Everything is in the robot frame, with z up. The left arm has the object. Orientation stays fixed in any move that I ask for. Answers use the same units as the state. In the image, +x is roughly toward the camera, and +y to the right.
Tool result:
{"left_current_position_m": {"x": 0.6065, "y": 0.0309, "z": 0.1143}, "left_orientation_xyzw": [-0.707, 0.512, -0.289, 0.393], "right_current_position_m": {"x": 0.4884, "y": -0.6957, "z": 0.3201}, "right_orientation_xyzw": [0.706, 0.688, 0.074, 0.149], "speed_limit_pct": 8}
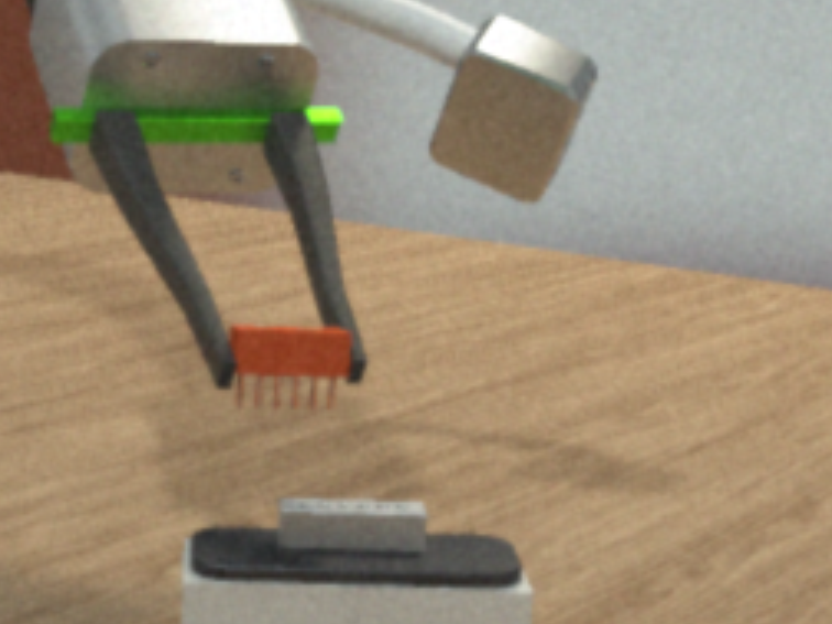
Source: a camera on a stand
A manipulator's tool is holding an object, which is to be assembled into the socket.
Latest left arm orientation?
[-0.707, 0.512, -0.289, 0.393]
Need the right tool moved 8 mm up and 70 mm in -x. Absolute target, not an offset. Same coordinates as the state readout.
{"x": 0.4184, "y": -0.6957, "z": 0.3281}
